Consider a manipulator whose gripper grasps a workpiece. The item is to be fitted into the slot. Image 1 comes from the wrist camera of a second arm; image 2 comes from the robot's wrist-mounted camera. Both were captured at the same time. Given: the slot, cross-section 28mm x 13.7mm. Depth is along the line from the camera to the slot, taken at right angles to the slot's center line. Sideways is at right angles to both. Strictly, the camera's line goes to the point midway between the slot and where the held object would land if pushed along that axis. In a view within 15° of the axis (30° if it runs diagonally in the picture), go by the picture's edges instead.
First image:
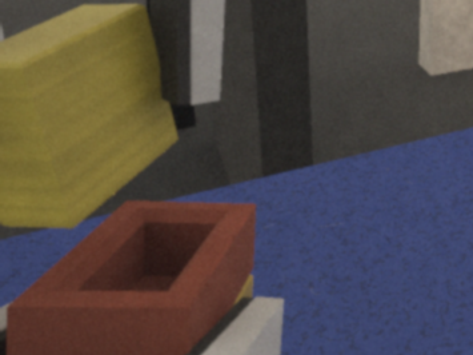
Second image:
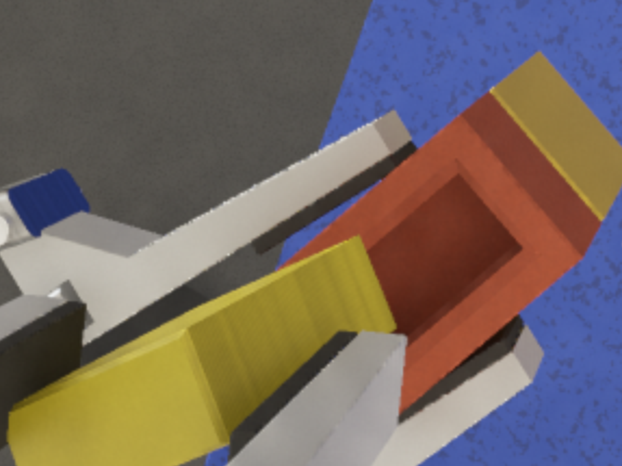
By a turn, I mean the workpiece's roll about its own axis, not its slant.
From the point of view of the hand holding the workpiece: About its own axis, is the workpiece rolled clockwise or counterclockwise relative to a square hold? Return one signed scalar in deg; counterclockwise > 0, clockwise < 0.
+32
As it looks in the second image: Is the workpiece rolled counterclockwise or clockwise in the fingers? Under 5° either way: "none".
Counterclockwise
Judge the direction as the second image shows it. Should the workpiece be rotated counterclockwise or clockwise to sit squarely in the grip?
Clockwise
